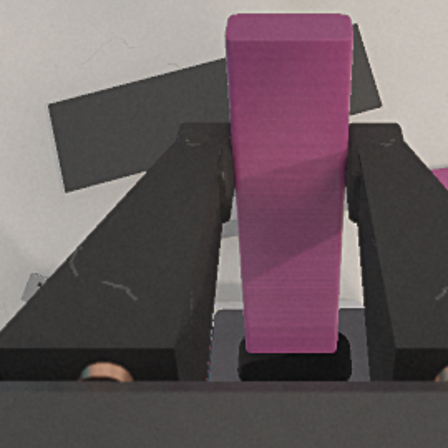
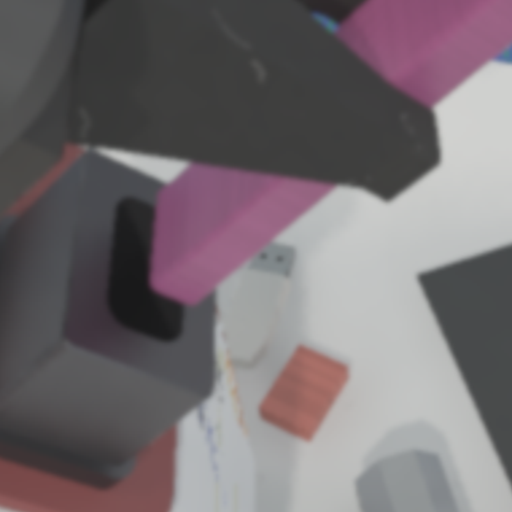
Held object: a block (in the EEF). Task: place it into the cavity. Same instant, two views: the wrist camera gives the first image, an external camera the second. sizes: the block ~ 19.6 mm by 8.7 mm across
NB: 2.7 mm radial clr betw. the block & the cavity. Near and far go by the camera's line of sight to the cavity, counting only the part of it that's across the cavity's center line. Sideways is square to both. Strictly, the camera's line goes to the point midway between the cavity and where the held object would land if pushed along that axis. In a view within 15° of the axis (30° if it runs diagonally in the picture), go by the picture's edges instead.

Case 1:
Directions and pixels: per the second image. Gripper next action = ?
It's lined up and straight, so guide it straight in.
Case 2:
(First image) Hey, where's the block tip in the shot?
[291, 336]
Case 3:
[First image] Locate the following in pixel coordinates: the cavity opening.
[294, 357]
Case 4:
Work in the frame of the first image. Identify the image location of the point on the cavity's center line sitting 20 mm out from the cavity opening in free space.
[294, 298]
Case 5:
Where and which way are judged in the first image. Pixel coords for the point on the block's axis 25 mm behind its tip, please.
[290, 256]
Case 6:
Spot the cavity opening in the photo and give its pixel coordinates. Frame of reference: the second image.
[148, 267]
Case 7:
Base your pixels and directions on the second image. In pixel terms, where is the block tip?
[176, 246]
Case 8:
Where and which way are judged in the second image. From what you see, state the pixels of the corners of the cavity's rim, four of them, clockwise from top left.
[116, 189], [188, 220], [182, 350], [104, 320]
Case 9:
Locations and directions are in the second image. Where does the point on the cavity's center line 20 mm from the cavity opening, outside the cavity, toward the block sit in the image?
[223, 201]
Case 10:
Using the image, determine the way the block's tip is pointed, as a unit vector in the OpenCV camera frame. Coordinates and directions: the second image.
[-0.65, 0.59, 0.47]
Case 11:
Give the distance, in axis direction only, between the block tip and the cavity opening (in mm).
6
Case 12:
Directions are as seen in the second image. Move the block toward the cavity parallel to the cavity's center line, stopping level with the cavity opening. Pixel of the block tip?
[154, 265]
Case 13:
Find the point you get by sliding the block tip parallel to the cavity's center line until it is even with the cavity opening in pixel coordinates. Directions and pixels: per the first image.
[291, 353]
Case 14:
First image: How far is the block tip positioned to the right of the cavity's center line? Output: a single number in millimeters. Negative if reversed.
-1
